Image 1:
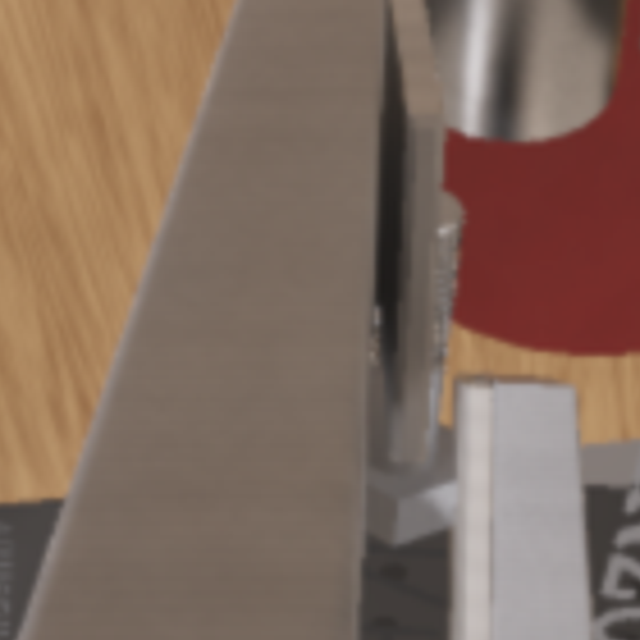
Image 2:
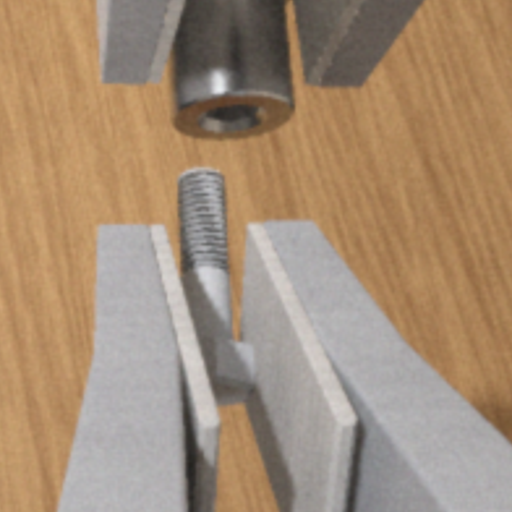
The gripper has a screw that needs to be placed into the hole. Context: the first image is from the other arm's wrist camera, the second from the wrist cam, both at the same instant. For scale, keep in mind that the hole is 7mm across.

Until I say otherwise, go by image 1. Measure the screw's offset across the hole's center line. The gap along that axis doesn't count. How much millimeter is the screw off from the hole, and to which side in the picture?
5.0 mm to the left

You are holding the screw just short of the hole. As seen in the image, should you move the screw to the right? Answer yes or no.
Yes

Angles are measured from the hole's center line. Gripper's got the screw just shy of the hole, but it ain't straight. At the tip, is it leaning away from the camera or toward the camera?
Away

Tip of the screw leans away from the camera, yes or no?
Yes

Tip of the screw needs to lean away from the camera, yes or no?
No

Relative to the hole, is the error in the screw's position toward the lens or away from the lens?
Toward the lens

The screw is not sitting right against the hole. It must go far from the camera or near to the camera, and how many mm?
Far from the camera, by 5.2 mm.

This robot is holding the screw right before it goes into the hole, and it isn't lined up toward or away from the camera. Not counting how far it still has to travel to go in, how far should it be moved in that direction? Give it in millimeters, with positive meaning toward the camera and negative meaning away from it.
-5.2 mm

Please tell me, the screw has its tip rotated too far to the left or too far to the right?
Too far to the right.

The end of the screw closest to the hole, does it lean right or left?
It leans right.

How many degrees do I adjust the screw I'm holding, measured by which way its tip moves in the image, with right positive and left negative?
-2°
